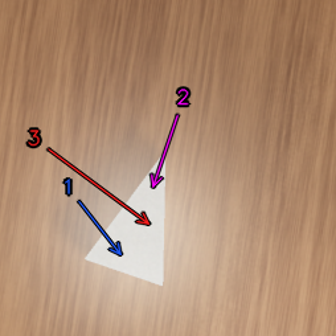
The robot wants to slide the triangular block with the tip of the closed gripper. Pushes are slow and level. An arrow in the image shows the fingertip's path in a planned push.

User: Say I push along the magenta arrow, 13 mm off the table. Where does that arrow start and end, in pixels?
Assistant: From (177, 115) to (153, 186)

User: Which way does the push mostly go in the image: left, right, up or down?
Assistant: down

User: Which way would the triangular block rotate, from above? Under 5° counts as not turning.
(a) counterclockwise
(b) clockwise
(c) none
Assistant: c
